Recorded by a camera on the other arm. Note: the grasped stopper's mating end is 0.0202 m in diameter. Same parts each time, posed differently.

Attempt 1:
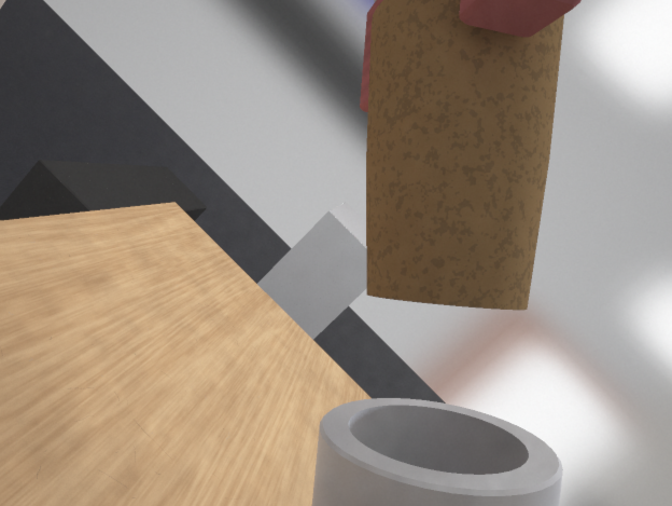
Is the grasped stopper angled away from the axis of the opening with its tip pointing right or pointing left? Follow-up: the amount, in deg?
1° right

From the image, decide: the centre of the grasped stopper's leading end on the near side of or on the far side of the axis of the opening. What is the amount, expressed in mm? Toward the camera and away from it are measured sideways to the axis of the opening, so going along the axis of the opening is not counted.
3.8 mm to the near side

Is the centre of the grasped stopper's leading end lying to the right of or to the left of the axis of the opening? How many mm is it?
0.4 mm left

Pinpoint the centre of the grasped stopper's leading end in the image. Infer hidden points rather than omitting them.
(444, 301)

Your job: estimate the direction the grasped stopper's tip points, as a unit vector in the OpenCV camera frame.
[-0.08, 1.00, -0.04]

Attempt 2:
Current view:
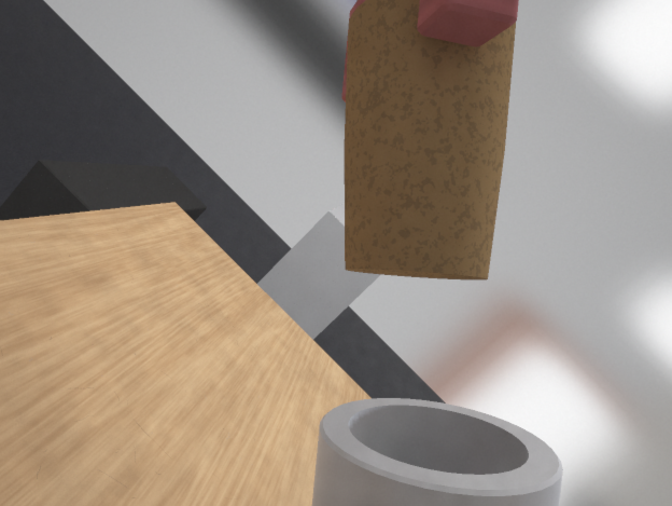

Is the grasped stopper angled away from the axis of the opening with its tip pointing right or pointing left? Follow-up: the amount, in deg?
2° right

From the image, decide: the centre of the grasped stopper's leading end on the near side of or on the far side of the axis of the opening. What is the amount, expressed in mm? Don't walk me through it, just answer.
1.8 mm to the far side

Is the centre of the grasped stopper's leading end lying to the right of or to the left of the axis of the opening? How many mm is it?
4.3 mm left

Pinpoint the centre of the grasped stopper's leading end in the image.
(414, 274)

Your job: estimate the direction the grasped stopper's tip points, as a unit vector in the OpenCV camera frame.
[-0.08, 0.99, -0.08]
